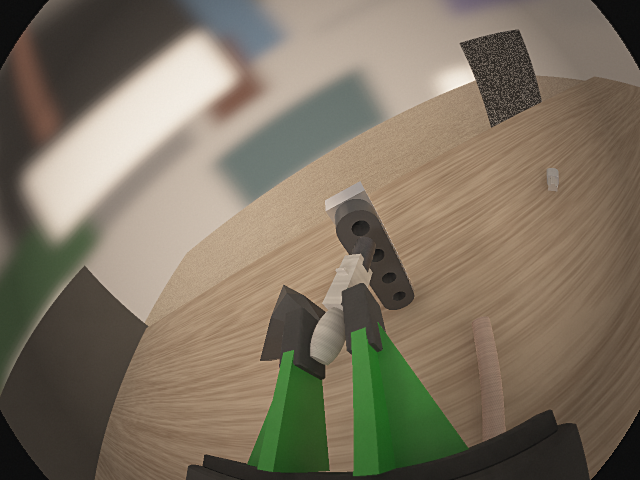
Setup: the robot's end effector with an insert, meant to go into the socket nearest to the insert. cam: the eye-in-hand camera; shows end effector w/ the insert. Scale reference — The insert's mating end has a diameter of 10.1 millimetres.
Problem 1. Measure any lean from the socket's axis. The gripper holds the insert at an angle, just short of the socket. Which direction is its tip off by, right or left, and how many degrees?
Right, 26 degrees

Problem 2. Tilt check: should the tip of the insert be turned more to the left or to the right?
left

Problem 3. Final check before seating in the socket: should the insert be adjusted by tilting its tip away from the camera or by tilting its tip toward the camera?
It should be adjusted by tilting its tip 6° away from the camera.

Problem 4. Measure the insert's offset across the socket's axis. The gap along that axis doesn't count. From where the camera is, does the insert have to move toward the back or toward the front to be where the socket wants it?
back

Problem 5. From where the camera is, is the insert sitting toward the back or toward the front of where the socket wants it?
front

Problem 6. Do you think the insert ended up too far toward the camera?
Yes
